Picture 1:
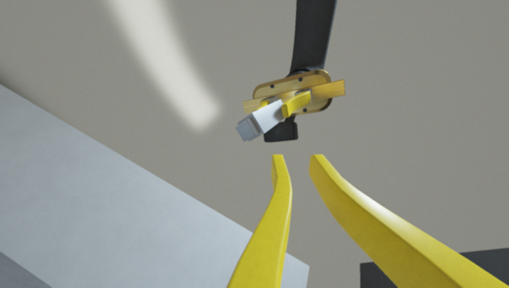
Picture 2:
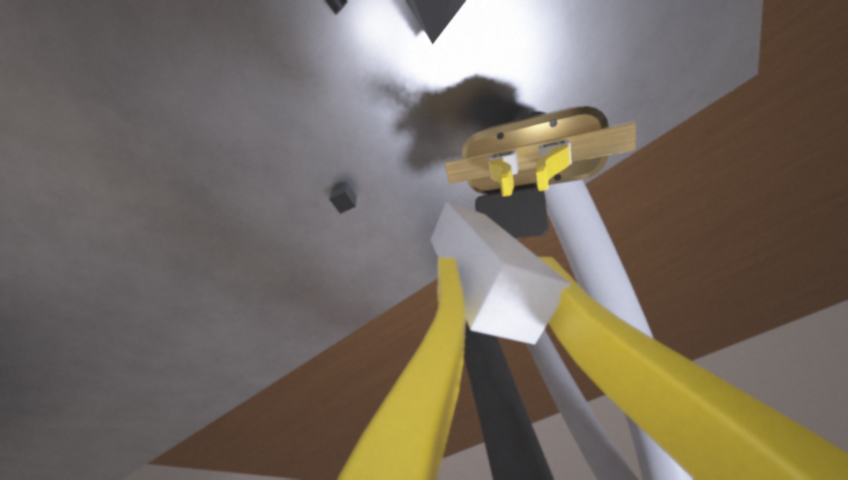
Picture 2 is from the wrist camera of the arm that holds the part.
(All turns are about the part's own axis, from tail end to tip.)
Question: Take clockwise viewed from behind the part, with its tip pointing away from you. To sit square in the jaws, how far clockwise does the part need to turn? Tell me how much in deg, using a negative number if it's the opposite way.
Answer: -21
